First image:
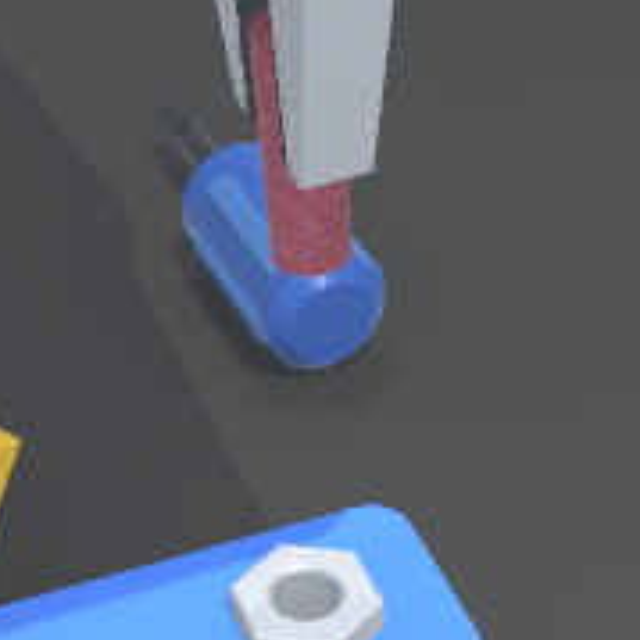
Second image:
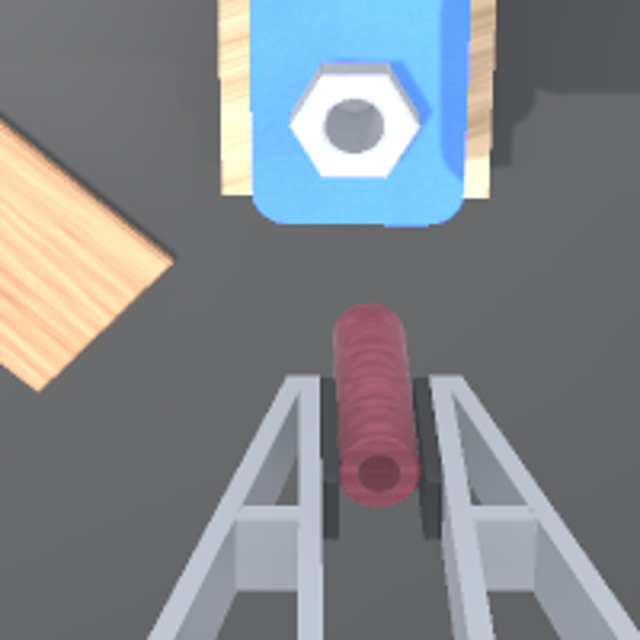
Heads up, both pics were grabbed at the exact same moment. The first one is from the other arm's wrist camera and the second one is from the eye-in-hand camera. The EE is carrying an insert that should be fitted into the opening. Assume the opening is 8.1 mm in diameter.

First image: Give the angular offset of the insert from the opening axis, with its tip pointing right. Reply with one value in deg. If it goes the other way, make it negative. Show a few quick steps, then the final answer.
Tip at [311, 253]
10 mm back along its center line: [303, 155]
If it were straight, that would be at [308, 155]
The difference has a component of 4.9 px left
At about 11.36 px/mm, that's 4.9 / 11.36 = 0.4 mm
Its rear end leans asin(0.4 / 10) = 2° that way, so its tip points right
Final answer: 2
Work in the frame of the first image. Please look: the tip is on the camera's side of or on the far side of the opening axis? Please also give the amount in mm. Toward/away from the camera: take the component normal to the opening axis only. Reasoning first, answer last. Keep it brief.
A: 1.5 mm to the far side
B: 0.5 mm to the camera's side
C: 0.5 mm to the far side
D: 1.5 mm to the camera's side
The first image: tip at [311, 253], opening at [306, 592]
The second image: tip at [368, 334], opening at [354, 128]
Let g be the gap along the axis, d the offset away from the first image's camera, and s the offset to the right in the first image
s ≈ 1.7 mm
In the first image it looks 31.3 mm out along the axis: 0.7 g + 0.71 d = 31.3
In the second image it looks 0.8 mm across the axis (right is positive): 0.93 d - 0.37 s = 0.8
Solving: g = 43.2 mm, d = 1.5 mm
Final answer: A
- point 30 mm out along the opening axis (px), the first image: [297, 378]
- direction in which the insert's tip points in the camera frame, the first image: [0.06, 0.65, 0.76]
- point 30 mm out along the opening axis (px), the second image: [358, 249]
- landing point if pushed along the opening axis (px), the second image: [361, 142]
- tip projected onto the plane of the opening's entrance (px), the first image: [321, 582]
